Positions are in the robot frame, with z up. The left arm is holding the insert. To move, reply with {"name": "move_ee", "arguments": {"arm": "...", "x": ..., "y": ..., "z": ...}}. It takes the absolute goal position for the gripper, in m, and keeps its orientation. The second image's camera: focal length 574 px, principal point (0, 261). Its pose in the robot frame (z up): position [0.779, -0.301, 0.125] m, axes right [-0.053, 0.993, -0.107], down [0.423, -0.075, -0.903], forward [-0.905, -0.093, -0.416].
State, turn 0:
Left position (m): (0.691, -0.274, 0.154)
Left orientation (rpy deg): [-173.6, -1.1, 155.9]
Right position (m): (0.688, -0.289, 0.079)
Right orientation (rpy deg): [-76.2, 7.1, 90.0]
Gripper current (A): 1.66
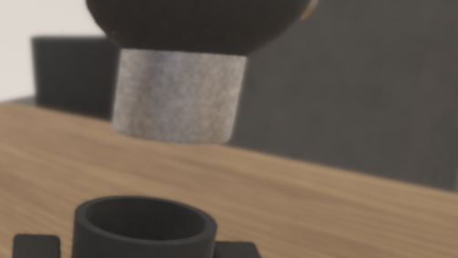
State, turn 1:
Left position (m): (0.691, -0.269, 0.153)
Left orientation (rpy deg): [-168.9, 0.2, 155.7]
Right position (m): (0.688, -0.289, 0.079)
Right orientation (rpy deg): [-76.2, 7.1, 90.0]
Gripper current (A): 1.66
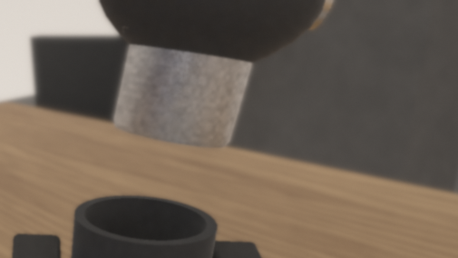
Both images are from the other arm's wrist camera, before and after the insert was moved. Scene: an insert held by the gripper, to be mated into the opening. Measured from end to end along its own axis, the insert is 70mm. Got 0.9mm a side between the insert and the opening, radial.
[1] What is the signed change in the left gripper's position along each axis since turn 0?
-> (0.000, 0.005, -0.001)
